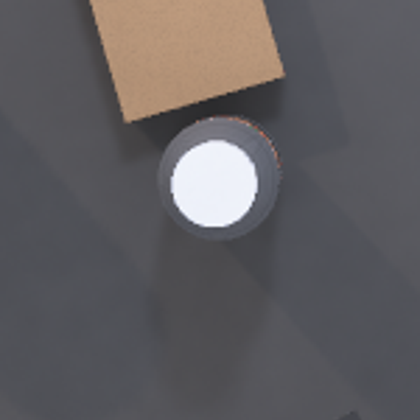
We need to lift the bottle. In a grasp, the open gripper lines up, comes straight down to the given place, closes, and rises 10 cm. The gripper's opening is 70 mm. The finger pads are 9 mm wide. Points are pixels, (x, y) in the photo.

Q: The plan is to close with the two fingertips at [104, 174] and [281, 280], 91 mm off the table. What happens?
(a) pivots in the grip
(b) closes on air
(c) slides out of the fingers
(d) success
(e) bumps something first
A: c
